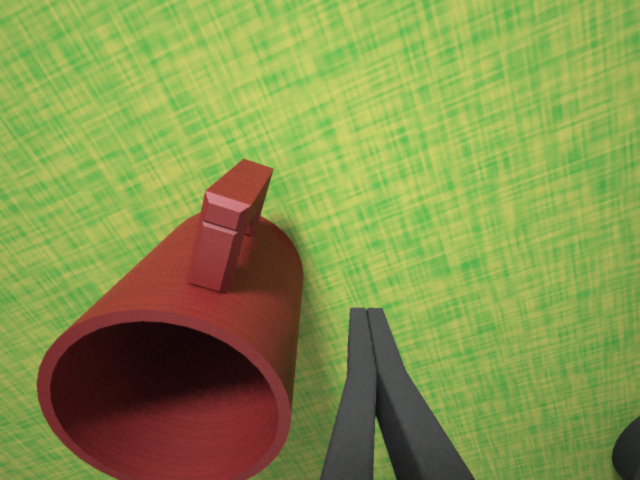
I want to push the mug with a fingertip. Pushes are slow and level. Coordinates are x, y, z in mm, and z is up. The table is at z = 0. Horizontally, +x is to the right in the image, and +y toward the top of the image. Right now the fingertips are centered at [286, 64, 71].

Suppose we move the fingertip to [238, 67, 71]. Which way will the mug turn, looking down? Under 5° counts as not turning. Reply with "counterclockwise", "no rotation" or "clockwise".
counterclockwise

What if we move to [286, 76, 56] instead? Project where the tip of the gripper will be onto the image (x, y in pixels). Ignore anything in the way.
[361, 266]
